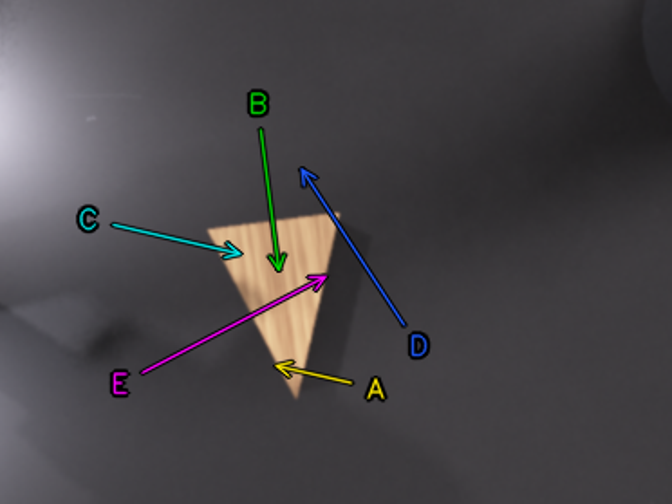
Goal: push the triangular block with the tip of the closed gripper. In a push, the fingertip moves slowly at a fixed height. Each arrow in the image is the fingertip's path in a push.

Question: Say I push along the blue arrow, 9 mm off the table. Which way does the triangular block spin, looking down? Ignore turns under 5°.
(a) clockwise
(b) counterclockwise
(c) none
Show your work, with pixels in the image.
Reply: The push goes from [404, 325] to [302, 169].
In the image, it goes mostly up.
The center of mass is at [282, 281].
The push's line passes right of the center of mass.
Pushing up, right of the center of mass, turns it counterclockwise.
Answer: b
